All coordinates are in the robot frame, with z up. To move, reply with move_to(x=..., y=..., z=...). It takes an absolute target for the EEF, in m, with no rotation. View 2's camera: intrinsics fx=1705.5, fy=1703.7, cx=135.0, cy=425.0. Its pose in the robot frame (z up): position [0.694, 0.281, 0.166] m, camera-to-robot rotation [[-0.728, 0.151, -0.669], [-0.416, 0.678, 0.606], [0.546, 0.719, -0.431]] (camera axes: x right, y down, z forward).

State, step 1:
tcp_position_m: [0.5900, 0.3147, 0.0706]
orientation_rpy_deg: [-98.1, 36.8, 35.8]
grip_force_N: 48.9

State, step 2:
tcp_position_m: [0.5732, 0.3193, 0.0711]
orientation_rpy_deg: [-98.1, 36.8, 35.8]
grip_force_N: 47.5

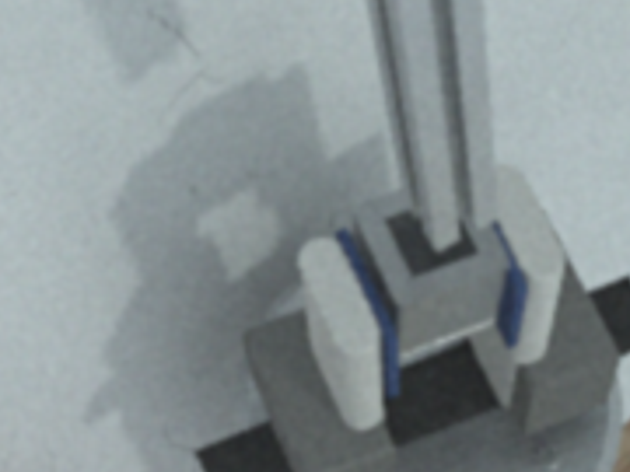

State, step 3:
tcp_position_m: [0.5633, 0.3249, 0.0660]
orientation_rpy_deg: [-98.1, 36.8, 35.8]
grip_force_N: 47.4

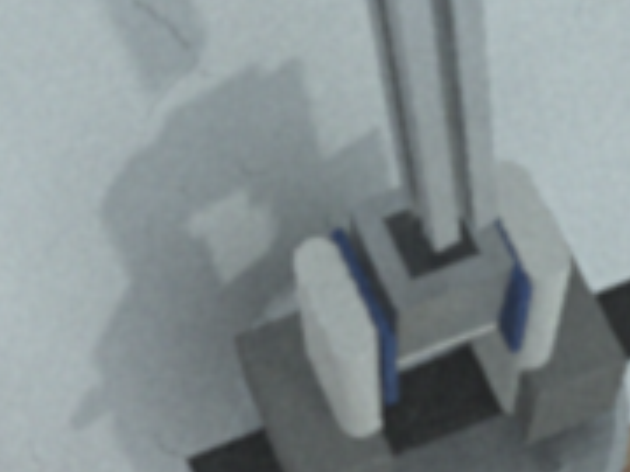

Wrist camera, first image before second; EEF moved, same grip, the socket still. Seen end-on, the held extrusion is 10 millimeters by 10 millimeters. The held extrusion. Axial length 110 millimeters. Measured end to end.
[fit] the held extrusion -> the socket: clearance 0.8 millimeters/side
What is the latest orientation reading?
[-98.1, 36.8, 35.8]

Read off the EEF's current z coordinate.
0.0660 m

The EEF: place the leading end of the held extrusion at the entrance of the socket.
move_to(x=0.5519, y=0.3368, z=0.0601)
